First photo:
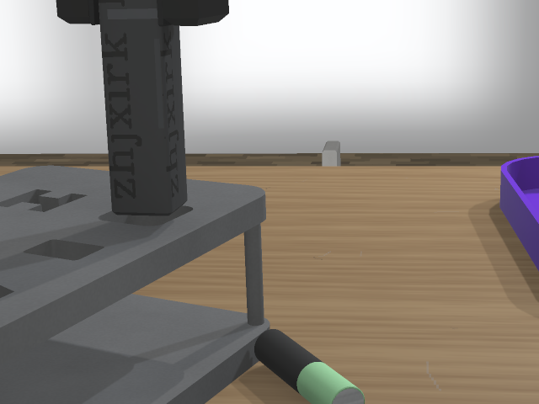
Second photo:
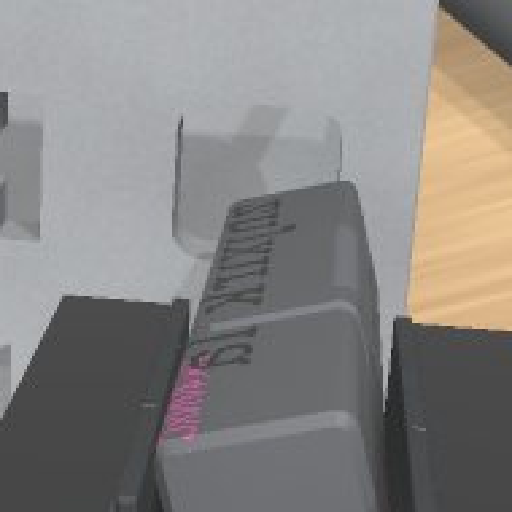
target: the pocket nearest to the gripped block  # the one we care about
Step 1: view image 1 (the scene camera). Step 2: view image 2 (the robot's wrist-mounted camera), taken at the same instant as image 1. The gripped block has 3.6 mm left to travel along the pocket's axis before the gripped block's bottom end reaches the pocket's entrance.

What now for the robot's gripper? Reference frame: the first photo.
Swing the gripped block's tail end 2° toward the viewer, pivoting on its tip. Turn it 16° clockwise, as seen from its tail end. Move the gripped block 9.3 mm away from the viewer. Then push it straight in.
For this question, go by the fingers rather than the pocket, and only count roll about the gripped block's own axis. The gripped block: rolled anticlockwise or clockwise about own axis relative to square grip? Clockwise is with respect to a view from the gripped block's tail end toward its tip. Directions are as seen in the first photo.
Anticlockwise
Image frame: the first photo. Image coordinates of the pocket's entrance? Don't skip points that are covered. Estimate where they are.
(146, 213)
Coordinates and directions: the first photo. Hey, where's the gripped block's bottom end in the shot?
(150, 208)
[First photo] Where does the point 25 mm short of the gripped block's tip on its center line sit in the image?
(145, 112)
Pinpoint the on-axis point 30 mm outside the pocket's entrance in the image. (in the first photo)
(138, 102)
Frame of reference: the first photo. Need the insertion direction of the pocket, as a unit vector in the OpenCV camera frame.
[0.03, 0.96, 0.26]
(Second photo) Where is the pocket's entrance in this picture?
(256, 185)
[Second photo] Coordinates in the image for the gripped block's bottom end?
(303, 250)
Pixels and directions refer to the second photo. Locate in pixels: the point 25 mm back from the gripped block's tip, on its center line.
(296, 313)
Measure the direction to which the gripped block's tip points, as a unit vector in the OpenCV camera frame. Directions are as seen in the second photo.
[0.11, -0.28, 0.95]
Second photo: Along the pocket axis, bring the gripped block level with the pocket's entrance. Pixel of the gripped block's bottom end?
(304, 241)
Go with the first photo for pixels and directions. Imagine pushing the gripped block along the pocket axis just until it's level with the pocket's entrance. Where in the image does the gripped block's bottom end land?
(151, 222)
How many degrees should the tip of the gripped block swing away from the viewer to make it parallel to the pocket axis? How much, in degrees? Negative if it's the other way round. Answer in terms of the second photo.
-2
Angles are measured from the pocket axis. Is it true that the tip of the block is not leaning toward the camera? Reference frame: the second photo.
Yes
